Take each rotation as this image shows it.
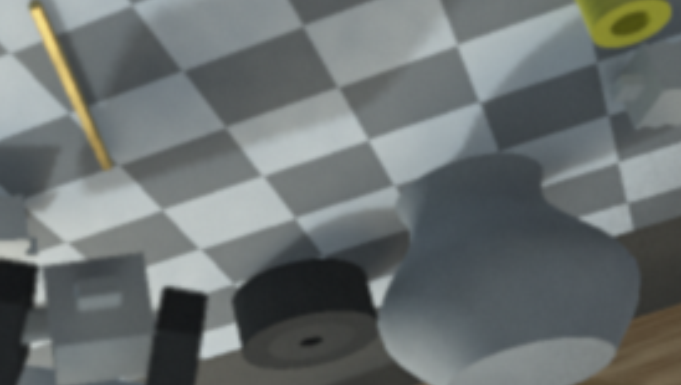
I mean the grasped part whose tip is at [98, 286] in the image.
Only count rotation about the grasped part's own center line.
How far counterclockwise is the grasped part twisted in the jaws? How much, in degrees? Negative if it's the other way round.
18
